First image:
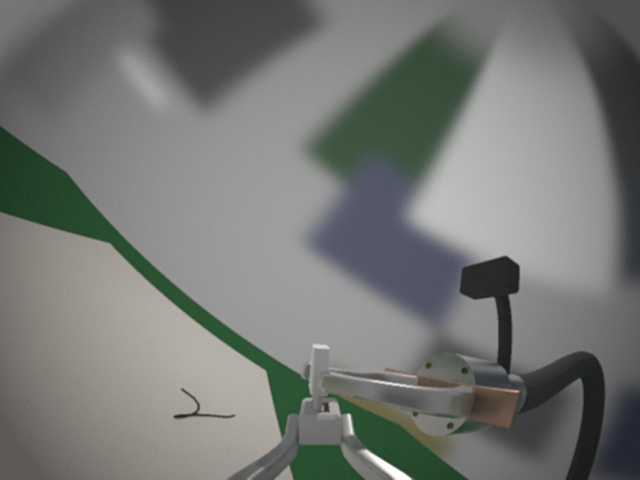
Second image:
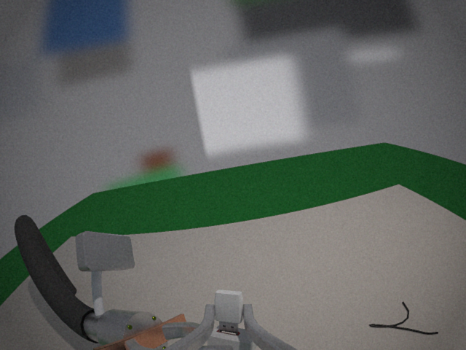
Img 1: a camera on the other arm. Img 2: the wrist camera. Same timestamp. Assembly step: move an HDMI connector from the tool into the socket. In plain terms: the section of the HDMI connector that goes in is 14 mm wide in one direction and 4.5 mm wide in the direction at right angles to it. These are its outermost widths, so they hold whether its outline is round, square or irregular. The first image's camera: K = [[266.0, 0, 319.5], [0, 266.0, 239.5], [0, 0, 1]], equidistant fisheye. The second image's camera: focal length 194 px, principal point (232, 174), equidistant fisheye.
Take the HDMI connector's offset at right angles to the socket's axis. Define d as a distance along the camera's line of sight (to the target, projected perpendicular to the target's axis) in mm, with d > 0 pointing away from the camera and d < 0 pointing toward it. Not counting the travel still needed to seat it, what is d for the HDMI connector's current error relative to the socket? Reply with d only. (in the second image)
2.8
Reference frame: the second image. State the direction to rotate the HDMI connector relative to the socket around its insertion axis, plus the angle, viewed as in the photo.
clockwise, 4.9°
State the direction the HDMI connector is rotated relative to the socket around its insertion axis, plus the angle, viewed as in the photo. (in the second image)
counterclockwise, 4.9°
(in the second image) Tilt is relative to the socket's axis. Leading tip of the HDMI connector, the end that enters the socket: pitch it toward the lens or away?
Toward the lens
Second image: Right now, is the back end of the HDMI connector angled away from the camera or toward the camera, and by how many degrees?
Toward the camera, 3.2 degrees
